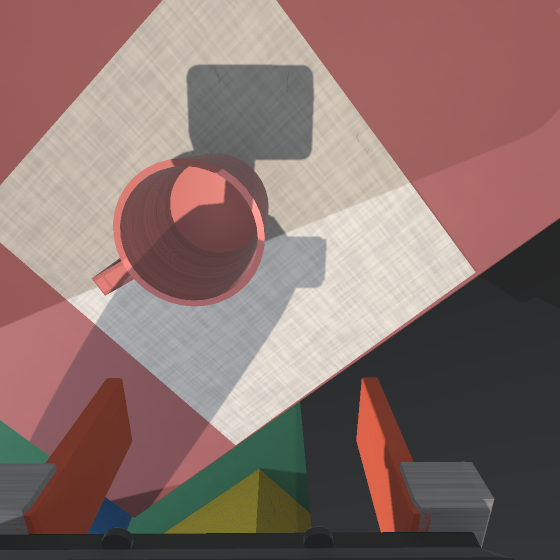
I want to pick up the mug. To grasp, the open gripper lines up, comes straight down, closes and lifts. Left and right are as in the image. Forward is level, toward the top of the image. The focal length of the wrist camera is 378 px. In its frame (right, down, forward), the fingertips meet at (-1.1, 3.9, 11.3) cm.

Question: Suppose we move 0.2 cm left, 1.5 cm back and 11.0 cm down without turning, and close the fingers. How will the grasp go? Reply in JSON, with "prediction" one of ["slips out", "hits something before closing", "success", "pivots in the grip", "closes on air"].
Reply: {"prediction": "hits something before closing"}

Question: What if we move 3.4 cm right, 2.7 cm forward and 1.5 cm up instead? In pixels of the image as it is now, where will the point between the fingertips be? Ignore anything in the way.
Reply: (377, 358)

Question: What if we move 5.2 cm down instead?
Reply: (254, 329)
